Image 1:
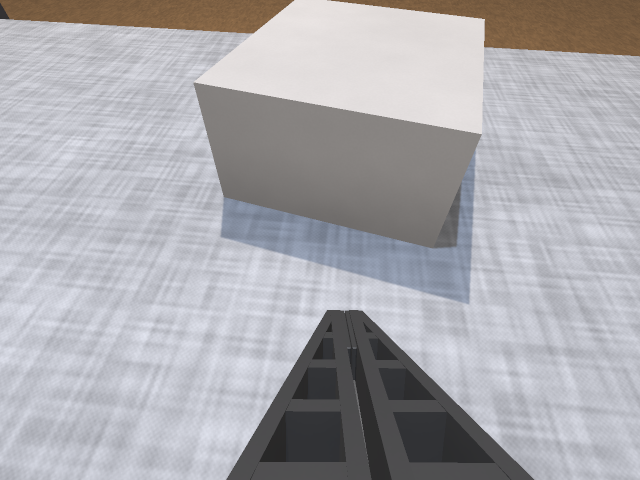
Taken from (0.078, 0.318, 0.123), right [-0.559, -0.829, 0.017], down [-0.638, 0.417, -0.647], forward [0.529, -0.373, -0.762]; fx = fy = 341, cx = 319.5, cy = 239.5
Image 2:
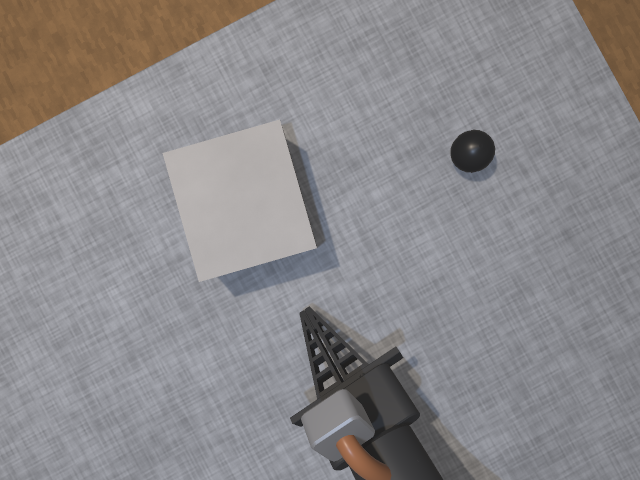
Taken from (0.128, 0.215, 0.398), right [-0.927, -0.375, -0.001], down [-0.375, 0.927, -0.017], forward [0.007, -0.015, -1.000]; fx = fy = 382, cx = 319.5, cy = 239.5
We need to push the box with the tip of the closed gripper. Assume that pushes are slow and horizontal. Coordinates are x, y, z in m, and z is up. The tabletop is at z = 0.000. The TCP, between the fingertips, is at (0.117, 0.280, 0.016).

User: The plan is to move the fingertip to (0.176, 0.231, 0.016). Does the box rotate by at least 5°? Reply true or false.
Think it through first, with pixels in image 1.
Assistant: The push goes from (344, 323) to (352, 179).
In image 1, it goes mostly up.
The center of mass is at (356, 106). Projected to the push's height, it's at (354, 130).
The push's line passes through the center of mass.
Pushing up, through the center of mass, slides it with almost no turn.
Answer: false

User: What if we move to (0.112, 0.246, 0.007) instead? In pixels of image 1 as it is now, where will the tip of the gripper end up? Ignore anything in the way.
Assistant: (421, 300)

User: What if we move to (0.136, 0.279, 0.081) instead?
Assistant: (317, 125)
